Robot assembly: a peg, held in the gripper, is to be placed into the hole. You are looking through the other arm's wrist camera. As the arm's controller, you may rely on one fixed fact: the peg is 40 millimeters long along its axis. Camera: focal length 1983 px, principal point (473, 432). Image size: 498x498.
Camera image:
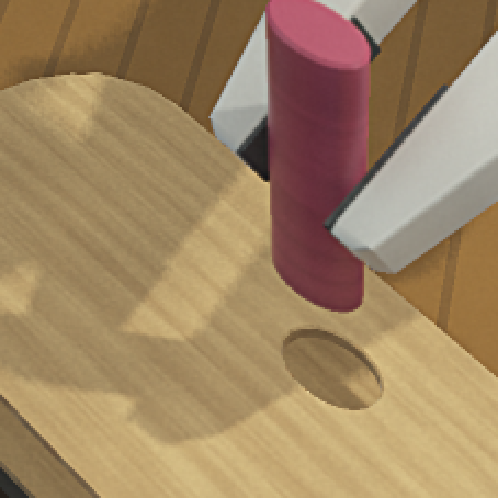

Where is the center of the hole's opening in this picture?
(331, 366)
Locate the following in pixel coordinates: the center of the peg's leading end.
(317, 278)
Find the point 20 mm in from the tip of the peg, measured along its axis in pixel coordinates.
(317, 160)
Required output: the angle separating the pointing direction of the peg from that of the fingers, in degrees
59
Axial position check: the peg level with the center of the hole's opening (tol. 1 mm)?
No
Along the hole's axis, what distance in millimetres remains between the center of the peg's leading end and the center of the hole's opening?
22.4 mm
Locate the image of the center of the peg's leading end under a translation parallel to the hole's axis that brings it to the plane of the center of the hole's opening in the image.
(320, 393)
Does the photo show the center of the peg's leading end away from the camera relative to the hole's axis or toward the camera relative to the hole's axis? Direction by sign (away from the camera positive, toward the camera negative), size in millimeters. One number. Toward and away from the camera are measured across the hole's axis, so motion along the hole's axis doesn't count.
-4.7
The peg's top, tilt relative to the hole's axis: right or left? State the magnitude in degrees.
1° right
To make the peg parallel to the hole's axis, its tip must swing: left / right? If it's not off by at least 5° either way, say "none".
none
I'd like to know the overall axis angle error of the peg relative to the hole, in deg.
1
